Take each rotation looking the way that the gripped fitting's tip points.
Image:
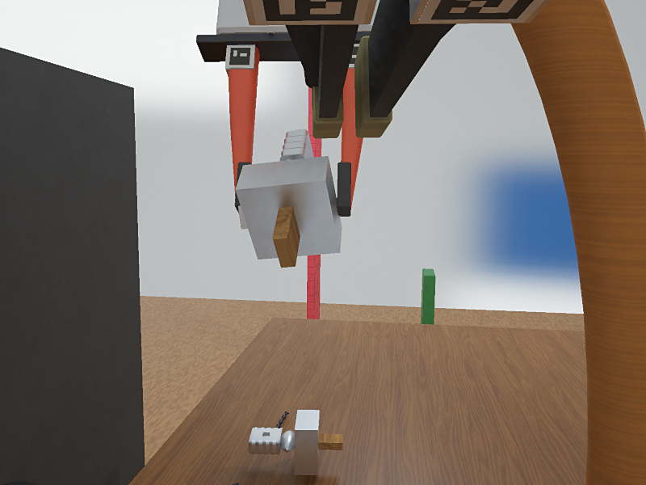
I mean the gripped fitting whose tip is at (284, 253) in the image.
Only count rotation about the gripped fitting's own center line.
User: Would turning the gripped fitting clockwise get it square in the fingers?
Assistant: No
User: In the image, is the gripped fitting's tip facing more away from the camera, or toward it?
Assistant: Toward
